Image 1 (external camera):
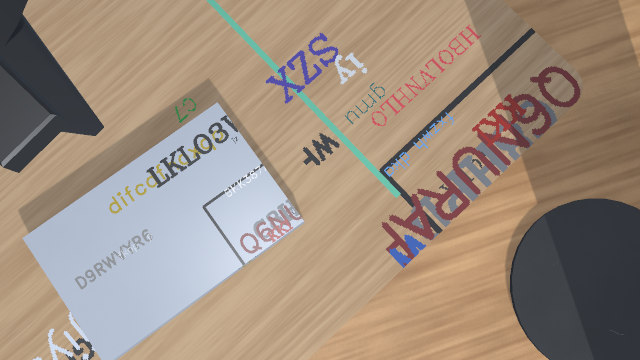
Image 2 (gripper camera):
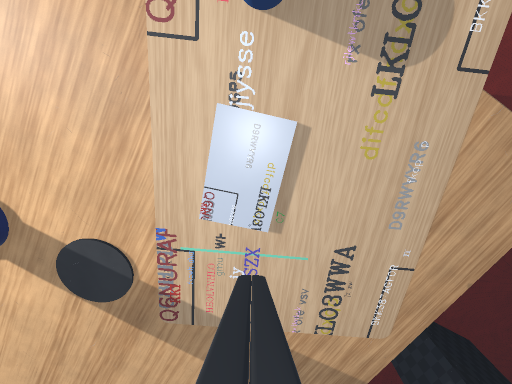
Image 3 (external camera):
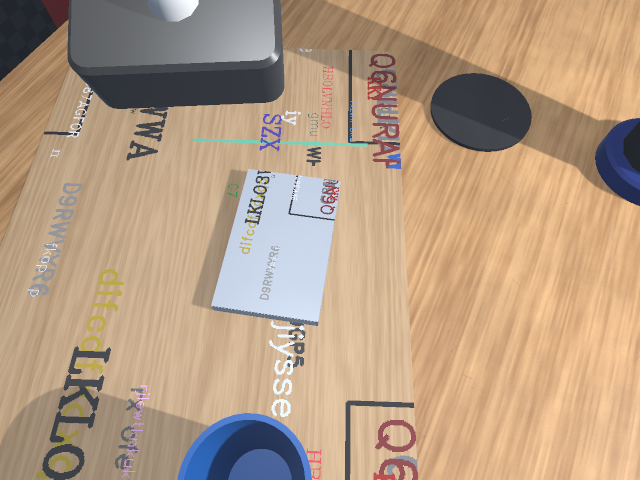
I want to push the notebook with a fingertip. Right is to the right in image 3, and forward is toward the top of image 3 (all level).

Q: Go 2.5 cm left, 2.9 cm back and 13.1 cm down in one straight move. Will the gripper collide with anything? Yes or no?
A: No
